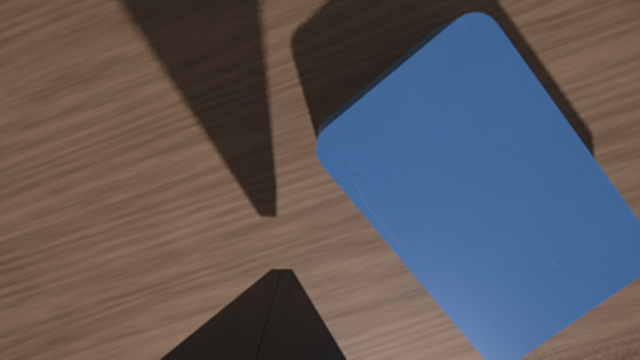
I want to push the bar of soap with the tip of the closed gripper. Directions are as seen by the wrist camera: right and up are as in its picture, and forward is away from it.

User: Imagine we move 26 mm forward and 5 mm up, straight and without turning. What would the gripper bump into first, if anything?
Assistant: The table

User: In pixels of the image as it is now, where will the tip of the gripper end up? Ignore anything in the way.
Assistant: (289, 246)

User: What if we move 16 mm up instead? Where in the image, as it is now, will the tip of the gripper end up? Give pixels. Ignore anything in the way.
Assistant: (282, 223)
